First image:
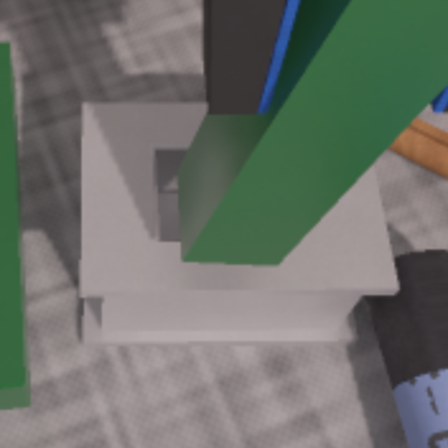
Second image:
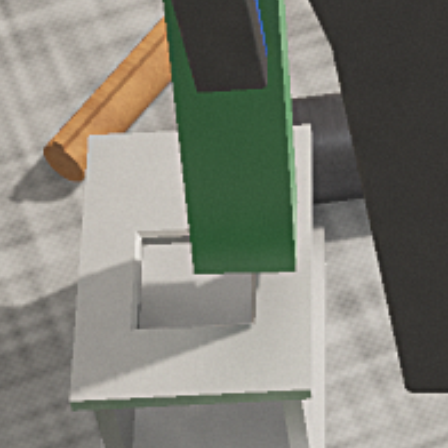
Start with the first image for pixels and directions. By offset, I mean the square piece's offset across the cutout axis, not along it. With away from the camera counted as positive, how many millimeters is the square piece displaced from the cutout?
-8 mm
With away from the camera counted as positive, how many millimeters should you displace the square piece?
8 mm
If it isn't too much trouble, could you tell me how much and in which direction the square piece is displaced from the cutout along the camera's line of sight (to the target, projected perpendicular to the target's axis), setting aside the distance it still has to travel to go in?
8 mm toward the camera
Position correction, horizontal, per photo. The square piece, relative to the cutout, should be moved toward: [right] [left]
Left
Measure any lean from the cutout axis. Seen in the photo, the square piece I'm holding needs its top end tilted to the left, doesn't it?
Yes
